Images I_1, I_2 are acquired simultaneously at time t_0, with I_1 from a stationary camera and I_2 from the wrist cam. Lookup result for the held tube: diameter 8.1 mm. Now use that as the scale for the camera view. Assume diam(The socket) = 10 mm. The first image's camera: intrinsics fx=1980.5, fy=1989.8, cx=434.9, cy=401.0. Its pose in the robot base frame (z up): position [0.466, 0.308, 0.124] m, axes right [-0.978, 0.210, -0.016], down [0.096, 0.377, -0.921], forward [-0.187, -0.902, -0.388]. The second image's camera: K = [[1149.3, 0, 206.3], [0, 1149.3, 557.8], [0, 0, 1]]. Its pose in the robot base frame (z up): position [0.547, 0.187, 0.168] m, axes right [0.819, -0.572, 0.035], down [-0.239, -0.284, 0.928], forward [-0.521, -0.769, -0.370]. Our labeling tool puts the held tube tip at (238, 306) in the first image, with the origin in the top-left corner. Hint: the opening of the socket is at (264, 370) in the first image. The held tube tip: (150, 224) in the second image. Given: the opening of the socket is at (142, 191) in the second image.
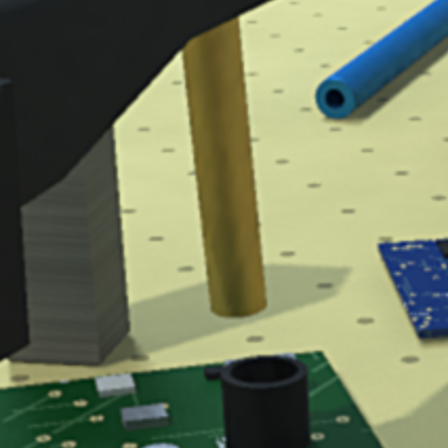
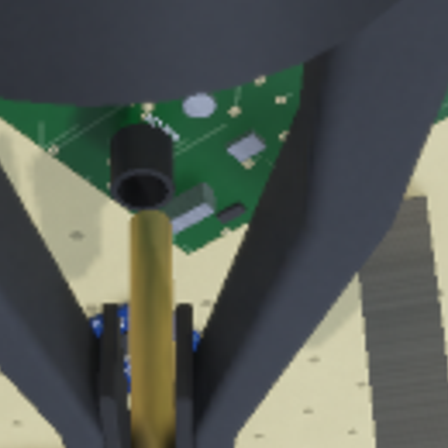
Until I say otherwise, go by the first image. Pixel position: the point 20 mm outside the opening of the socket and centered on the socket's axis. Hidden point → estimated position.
(257, 239)
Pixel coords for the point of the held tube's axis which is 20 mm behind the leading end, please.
(224, 173)
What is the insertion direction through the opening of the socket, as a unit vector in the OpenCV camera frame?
[0.02, 0.92, 0.39]
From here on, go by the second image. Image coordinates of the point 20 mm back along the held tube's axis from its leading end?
(151, 308)
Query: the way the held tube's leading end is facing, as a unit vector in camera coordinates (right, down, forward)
[-0.04, -0.89, 0.45]
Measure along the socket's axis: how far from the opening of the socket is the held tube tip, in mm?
11 mm
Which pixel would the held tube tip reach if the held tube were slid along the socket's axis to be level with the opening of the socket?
(149, 177)
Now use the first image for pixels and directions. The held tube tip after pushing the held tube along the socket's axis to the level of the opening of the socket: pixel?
(243, 378)
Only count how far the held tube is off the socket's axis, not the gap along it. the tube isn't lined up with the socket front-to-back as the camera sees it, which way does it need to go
back, away from the camera
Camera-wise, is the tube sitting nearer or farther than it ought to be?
nearer
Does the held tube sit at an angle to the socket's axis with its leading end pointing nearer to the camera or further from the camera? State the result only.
further
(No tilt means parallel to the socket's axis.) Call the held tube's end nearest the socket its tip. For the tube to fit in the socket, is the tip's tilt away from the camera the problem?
Yes
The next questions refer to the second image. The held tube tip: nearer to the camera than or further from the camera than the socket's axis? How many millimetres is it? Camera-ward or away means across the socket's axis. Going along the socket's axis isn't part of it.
nearer, 4 mm
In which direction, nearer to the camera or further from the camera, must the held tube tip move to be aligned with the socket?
further
